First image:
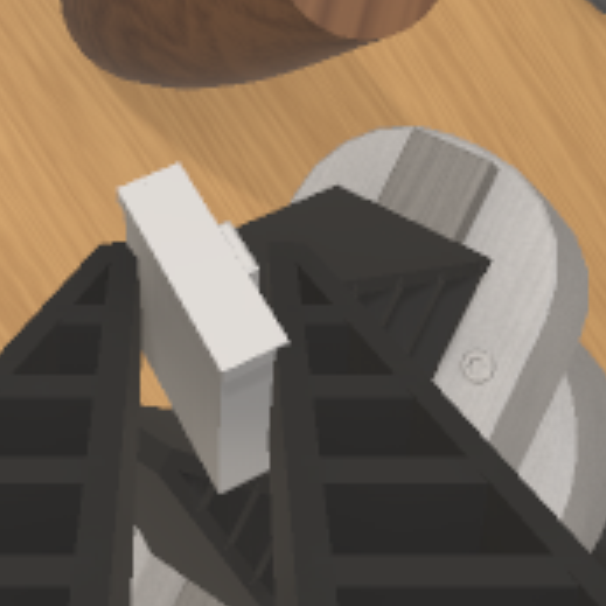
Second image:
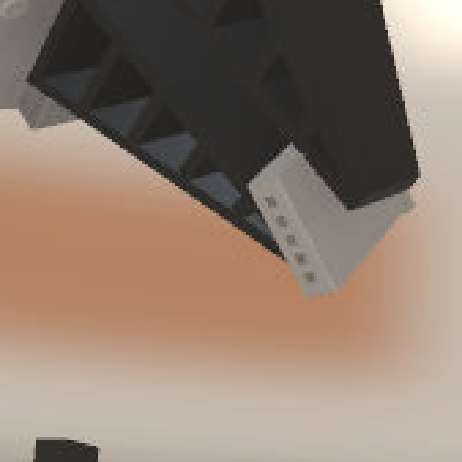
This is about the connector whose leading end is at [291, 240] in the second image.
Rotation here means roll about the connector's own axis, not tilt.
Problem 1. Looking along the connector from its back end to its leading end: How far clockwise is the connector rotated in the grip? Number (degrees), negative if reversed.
-27
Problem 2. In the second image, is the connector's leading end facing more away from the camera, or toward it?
Toward
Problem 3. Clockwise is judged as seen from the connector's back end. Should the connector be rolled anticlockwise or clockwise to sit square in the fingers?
Clockwise
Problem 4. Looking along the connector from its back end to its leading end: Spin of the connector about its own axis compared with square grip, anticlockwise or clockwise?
Anticlockwise
